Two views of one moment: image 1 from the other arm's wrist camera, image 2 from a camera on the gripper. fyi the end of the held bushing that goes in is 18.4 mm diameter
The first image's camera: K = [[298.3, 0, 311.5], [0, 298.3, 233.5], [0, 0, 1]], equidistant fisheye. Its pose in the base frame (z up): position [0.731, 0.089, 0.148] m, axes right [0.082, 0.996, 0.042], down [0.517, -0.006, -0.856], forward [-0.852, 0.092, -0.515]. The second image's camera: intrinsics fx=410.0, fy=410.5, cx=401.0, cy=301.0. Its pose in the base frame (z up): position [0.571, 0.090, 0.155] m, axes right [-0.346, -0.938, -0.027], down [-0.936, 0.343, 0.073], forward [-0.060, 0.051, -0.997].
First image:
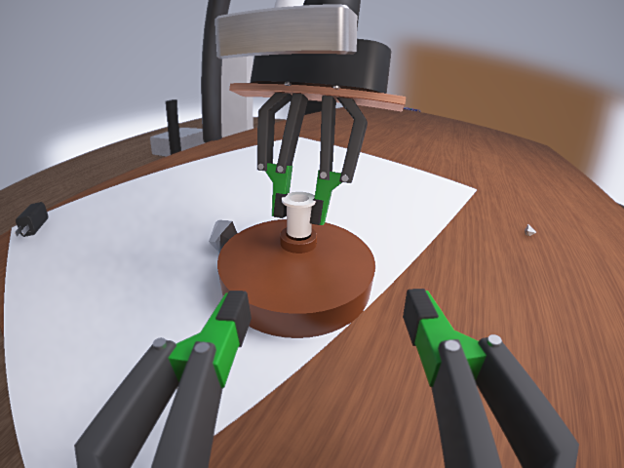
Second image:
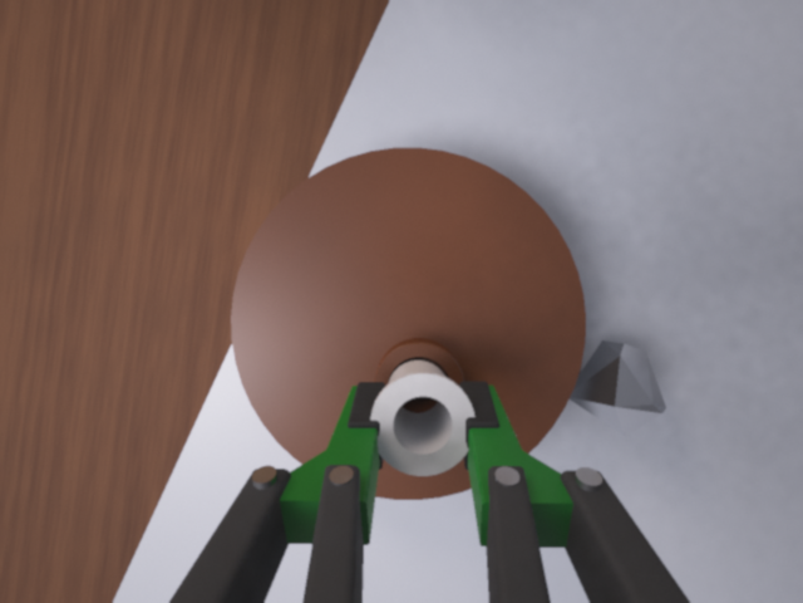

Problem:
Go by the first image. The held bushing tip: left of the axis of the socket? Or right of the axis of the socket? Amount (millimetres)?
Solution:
Right, 0.5 mm
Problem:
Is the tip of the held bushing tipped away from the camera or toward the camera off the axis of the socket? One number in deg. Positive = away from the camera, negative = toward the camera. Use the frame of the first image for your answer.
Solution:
-1
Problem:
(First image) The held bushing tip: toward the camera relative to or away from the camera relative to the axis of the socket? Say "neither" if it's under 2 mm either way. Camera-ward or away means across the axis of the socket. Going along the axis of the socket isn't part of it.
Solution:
neither
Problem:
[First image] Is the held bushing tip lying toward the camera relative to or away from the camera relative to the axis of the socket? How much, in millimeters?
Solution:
Away, 0.1 mm
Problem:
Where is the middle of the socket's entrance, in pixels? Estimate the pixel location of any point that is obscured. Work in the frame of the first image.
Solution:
[298, 233]
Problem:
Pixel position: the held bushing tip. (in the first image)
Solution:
[299, 231]
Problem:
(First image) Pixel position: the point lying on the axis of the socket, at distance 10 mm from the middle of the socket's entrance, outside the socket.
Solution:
[298, 222]
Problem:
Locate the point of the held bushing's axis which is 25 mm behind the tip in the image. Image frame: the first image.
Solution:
[299, 201]
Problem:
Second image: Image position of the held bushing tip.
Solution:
[418, 390]
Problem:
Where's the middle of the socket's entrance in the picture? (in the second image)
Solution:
[419, 387]
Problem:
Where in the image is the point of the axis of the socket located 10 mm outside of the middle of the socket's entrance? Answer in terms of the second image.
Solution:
[419, 397]
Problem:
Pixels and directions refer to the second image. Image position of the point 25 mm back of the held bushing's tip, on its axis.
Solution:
[422, 421]
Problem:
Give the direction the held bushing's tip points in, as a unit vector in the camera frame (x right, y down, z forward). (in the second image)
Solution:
[0.00, -0.08, 1.00]
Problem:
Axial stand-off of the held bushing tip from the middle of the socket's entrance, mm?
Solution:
2.0 mm
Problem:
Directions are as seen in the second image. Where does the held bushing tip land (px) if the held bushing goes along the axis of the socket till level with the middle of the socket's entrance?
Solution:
[417, 388]
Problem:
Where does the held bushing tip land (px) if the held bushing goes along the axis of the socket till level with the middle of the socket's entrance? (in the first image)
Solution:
[299, 233]
